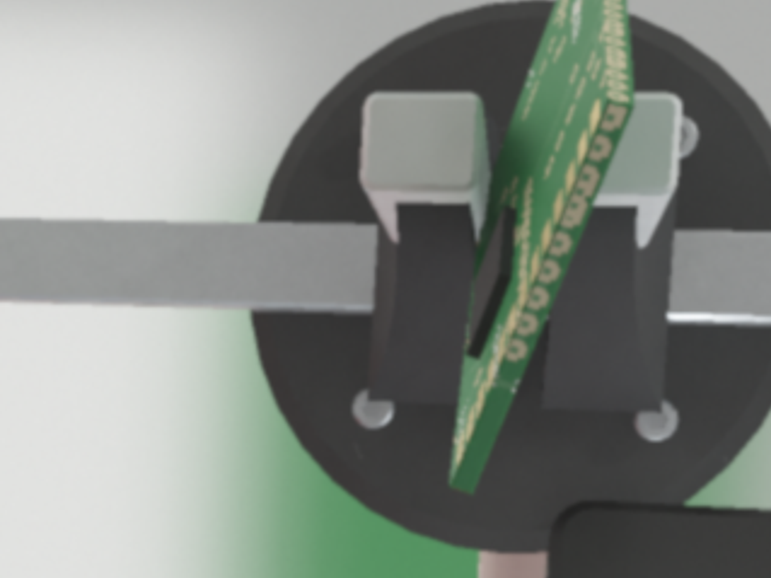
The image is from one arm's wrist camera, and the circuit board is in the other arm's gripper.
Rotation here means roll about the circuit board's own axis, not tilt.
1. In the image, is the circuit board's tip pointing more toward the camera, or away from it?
Toward
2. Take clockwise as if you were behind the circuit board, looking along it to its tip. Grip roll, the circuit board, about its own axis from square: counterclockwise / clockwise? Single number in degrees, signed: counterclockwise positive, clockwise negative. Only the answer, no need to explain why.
+17.2
